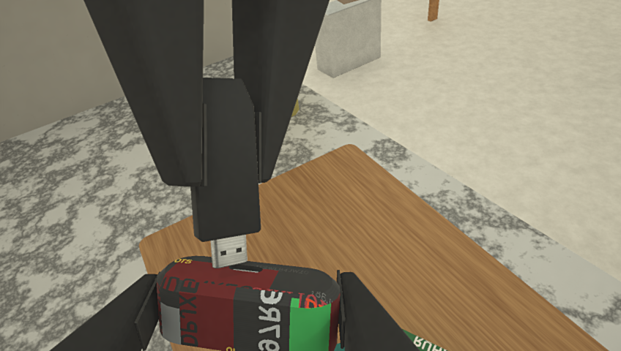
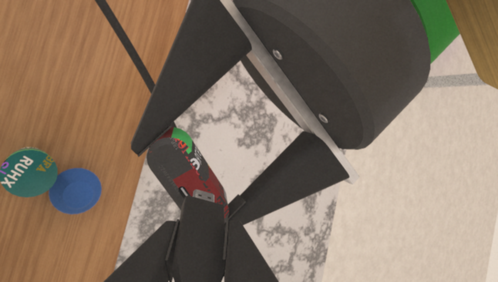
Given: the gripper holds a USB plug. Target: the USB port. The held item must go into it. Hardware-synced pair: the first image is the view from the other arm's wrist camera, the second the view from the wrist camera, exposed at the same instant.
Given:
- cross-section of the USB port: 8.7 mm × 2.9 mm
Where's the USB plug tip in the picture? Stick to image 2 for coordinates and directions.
[203, 193]
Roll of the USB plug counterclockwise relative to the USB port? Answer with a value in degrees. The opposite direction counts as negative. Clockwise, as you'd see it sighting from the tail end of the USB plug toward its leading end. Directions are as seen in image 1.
40
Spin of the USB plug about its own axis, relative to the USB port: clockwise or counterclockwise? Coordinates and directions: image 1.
counterclockwise
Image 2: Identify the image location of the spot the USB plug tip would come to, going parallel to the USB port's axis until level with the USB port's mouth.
[203, 188]
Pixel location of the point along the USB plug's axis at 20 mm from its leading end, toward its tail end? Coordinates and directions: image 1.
[224, 178]
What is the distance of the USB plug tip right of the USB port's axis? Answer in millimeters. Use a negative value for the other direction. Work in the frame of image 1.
-3.6
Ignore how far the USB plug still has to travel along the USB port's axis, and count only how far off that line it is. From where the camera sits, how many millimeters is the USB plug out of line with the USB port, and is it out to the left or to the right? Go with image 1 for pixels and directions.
3.6 mm, to the left
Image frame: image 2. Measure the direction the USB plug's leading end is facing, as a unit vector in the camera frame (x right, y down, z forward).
[-0.09, -0.45, 0.89]
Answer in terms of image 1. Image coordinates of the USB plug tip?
[230, 264]
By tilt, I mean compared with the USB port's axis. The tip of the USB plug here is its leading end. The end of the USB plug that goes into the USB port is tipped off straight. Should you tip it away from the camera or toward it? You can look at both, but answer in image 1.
away
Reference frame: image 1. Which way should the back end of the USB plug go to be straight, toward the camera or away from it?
Toward the camera, by 9°.
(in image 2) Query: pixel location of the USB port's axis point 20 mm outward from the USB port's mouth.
[183, 223]
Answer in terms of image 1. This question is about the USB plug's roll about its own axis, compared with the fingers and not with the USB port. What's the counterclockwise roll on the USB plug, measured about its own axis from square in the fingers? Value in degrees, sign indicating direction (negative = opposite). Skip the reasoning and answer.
-23
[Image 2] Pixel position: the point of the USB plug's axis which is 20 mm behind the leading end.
[201, 230]
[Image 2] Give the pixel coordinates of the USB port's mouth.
[185, 195]
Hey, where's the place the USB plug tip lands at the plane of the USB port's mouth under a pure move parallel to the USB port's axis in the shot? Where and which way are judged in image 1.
[230, 282]
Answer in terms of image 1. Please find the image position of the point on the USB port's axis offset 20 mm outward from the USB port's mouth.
[245, 192]
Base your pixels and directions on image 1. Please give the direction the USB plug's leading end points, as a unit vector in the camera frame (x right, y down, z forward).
[0.04, 0.99, 0.10]
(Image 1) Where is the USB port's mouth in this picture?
[245, 268]
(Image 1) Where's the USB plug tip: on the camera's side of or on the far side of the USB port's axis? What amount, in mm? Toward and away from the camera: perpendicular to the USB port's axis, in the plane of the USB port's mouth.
6.6 mm to the camera's side
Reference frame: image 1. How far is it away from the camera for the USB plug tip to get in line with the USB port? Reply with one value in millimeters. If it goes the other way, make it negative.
6.6
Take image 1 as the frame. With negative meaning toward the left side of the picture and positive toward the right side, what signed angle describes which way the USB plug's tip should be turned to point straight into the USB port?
-3°
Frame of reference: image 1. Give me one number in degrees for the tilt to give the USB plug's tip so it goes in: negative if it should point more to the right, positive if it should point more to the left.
+3°
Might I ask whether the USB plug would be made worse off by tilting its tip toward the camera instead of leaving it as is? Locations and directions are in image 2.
Yes
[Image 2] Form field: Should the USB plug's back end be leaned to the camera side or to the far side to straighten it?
The back end should be leaned 9° to the camera side.
